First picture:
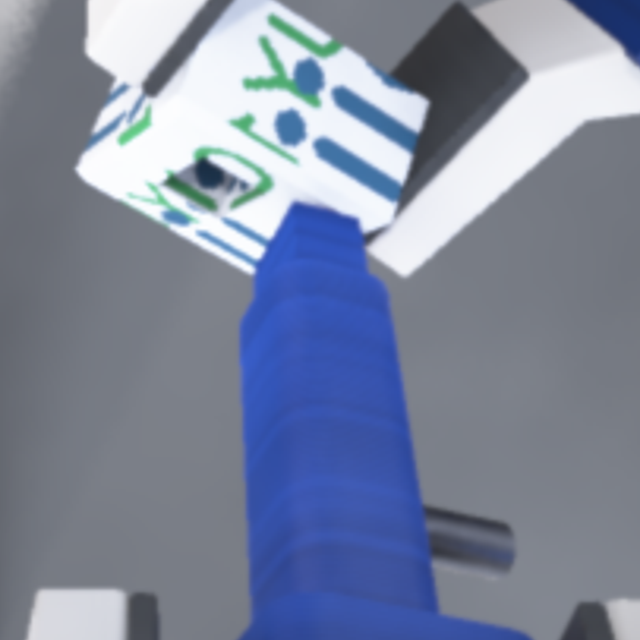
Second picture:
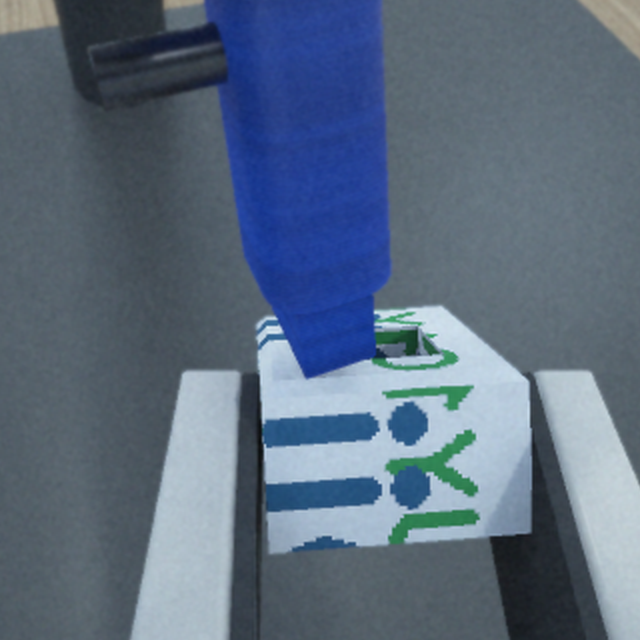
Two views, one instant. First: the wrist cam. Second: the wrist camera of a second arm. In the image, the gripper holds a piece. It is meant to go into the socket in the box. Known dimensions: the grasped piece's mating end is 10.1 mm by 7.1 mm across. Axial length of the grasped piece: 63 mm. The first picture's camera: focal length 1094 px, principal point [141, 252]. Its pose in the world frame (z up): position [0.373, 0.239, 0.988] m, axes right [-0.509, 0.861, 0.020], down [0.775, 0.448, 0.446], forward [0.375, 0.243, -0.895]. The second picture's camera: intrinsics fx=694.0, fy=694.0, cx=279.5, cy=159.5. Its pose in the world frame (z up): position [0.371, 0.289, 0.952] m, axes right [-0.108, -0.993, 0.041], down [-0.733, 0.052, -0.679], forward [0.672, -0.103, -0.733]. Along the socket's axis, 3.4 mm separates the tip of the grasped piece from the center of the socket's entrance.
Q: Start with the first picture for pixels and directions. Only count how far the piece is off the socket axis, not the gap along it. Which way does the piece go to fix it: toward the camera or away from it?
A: Away from the camera, 3 mm.
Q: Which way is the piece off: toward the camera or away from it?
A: Toward the camera, 3 mm.
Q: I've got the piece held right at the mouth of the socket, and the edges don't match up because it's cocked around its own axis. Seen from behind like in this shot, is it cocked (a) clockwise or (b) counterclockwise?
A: b
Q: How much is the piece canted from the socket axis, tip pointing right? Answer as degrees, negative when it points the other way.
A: -15
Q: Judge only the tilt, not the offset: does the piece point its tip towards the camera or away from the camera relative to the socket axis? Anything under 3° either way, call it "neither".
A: away
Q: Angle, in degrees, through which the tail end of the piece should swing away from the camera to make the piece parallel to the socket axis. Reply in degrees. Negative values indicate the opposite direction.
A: 25
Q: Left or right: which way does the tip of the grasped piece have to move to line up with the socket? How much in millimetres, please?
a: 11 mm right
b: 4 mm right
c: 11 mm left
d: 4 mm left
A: c
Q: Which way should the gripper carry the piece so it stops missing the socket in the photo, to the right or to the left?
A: It should carry it to the left.
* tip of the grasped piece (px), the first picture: [305, 241]
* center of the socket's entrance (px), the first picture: [210, 189]
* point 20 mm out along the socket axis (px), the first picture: [144, 362]
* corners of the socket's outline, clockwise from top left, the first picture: [155, 184], [203, 155], [270, 195], [217, 219]
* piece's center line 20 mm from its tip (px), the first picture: [320, 401]
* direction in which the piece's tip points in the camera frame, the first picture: [0.04, -0.70, 0.71]
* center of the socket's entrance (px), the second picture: [393, 341]
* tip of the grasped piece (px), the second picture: [321, 334]
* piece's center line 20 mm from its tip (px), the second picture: [304, 162]
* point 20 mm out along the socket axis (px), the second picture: [386, 160]
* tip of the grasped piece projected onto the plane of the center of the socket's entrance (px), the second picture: [323, 368]
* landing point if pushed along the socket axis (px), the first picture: [314, 212]
